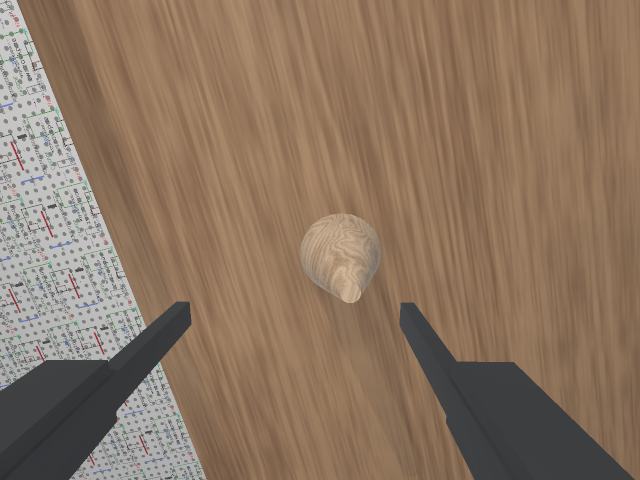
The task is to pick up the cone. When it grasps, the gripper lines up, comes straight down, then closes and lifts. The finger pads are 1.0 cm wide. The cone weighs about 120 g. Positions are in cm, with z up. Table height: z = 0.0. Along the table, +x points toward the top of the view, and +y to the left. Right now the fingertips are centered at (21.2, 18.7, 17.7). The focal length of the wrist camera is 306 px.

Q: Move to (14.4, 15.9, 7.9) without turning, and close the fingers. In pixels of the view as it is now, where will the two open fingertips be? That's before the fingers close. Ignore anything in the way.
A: (290, 338) and (399, 339)

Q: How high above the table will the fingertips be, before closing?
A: 7.9 cm

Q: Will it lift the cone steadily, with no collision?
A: No.

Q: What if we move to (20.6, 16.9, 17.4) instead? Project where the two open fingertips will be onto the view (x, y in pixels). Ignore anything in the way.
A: (238, 322) and (440, 322)

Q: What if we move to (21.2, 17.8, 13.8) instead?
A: (240, 278) and (398, 279)
